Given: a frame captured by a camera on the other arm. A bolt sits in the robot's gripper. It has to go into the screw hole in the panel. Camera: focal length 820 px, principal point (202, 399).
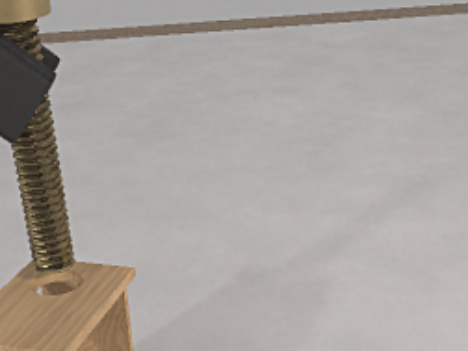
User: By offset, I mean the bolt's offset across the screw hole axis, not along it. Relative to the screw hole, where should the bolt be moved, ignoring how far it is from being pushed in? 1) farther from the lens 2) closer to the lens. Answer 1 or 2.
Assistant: 2
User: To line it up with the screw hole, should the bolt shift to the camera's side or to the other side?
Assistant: the camera's side
